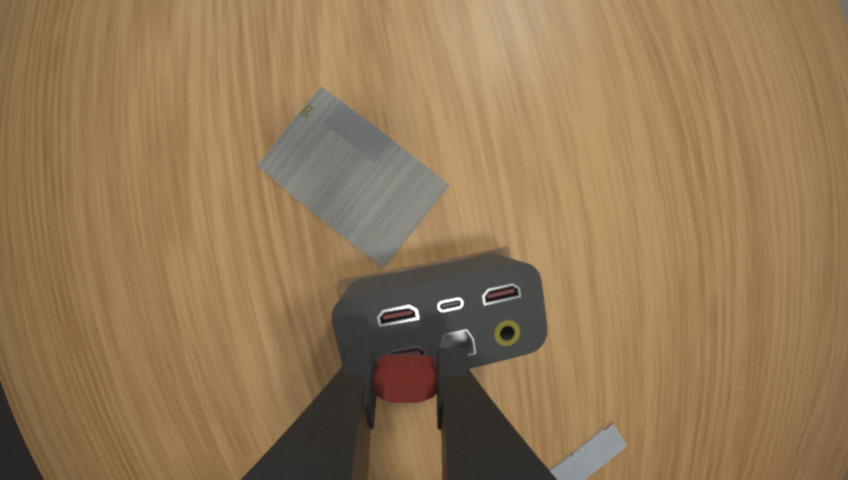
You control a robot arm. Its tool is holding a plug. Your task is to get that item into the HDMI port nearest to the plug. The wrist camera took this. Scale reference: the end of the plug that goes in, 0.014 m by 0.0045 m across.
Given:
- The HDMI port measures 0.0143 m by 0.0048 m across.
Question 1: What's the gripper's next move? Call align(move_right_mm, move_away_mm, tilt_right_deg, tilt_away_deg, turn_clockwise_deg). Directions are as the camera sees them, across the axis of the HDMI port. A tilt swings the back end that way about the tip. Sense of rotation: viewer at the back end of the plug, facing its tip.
align(-0.2, 0.9, 3, 1, -11)
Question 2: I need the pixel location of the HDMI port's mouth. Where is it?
(405, 355)
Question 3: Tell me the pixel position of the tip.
(406, 358)
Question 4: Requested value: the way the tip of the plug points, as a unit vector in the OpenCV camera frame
[-0.03, -0.03, 1.00]
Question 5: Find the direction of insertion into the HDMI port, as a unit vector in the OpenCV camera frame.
[-0.08, -0.04, 1.00]
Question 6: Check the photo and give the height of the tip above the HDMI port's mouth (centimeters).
0.66
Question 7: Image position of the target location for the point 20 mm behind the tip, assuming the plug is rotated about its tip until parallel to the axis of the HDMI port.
(409, 380)
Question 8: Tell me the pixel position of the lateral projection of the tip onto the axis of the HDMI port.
(406, 361)
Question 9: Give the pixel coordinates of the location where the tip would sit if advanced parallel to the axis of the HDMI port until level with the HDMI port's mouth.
(406, 353)
